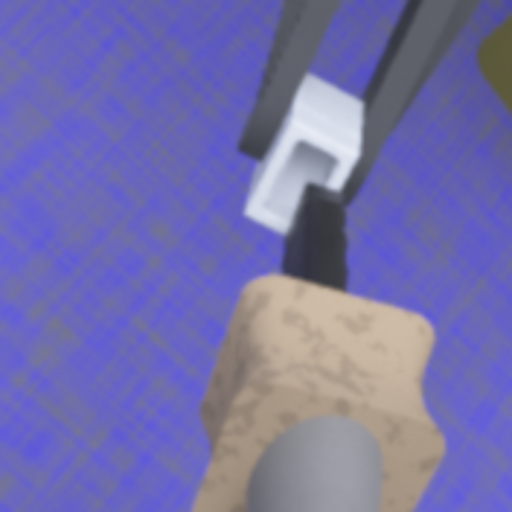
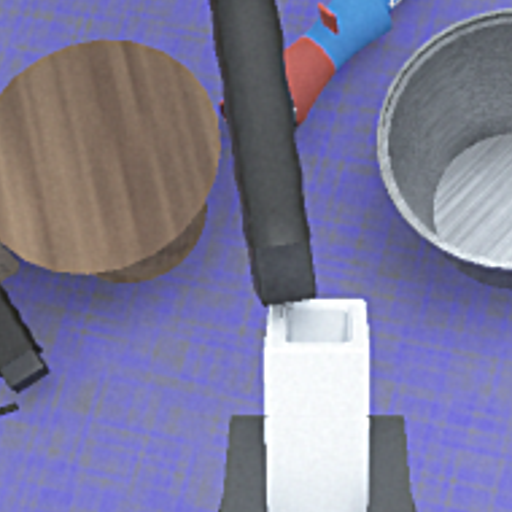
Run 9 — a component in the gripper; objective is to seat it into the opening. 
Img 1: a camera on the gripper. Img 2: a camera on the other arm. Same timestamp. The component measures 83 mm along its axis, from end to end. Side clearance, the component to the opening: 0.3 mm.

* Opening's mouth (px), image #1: (300, 186)
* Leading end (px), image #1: (313, 217)
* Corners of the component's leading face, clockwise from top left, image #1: (306, 180), (344, 191), (320, 252), (283, 241)
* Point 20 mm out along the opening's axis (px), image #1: (290, 242)
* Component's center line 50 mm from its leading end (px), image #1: (313, 462)
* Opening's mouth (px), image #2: (317, 322)
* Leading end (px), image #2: (285, 295)
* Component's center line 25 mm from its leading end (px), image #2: (248, 44)
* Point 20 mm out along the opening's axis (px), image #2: (316, 125)
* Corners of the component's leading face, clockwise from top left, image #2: (255, 291), (305, 283), (317, 298), (263, 307)
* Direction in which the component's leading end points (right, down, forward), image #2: [0.14, 0.95, 0.28]
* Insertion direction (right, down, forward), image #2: [0.00, 0.91, 0.42]
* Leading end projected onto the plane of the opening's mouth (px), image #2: (285, 314)
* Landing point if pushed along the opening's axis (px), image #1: (314, 211)
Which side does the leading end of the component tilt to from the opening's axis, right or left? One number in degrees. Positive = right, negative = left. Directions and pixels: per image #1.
-5
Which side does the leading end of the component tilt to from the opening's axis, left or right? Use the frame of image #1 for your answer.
Left
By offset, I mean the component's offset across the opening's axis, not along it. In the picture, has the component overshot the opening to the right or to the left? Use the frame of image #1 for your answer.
It has overshot to the right.
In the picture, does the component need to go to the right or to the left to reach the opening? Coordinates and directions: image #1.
It needs to go to the left.
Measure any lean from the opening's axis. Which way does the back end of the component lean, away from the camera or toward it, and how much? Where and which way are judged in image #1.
Away from the camera, 11 degrees.
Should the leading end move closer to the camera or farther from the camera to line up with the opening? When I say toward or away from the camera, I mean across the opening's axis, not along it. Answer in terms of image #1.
Closer
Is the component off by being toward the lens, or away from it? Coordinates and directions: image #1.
Away from the lens, 3.2 mm.
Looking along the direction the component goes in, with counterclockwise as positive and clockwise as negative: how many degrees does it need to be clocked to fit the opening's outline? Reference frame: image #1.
-8°
